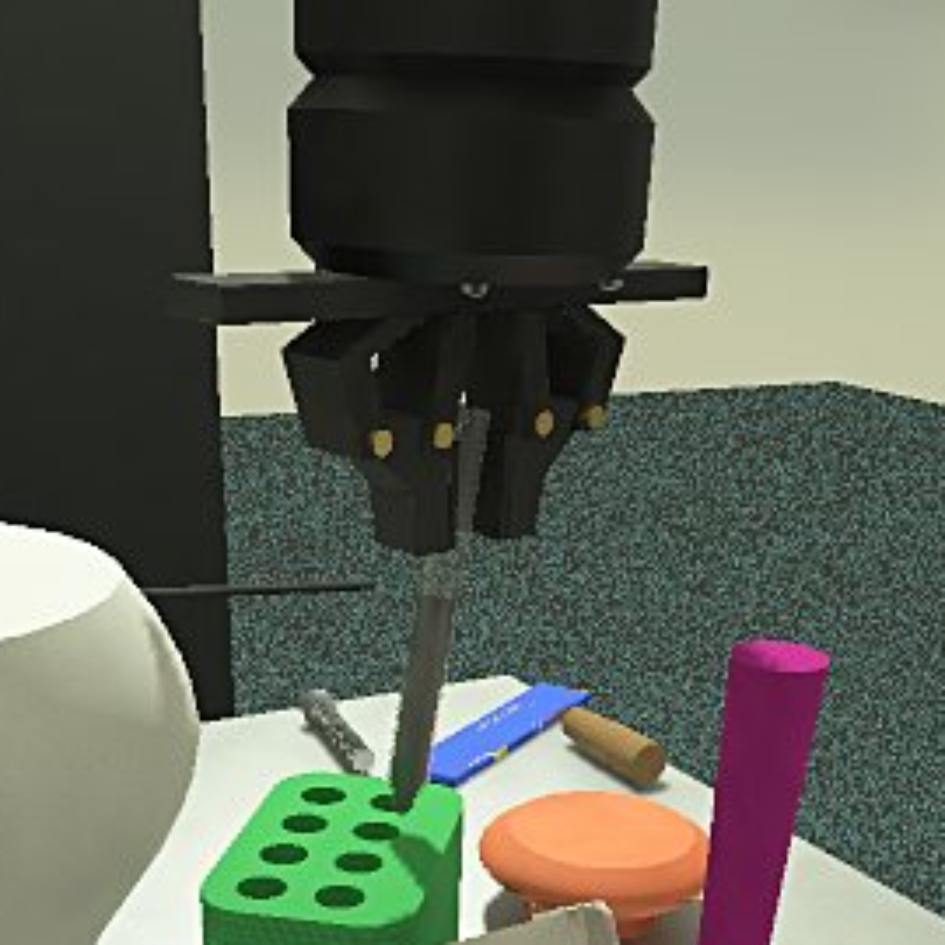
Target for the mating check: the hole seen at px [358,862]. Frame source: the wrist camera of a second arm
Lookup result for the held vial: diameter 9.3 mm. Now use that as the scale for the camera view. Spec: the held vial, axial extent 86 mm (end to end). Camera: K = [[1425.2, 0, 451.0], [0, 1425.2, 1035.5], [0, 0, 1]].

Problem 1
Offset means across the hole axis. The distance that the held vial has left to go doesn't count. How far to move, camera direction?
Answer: 16.9 mm toward the camera.
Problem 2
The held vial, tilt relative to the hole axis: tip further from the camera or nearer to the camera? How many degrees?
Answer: Nearer, 7 degrees
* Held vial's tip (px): (401,815)
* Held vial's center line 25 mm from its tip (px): (418,706)
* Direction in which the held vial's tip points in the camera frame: [-0.17, 0.89, 0.42]
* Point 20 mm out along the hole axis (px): (358,775)
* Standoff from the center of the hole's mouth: 3.7 mm
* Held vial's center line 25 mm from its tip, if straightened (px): (402,709)
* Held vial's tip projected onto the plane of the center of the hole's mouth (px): (400,830)
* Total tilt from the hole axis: 11 degrees
